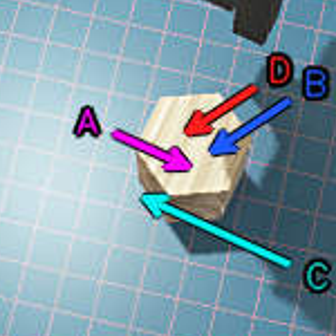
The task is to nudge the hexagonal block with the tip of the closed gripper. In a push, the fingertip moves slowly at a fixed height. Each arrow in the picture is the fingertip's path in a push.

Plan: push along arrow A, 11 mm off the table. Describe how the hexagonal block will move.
It slides along with almost no turn.
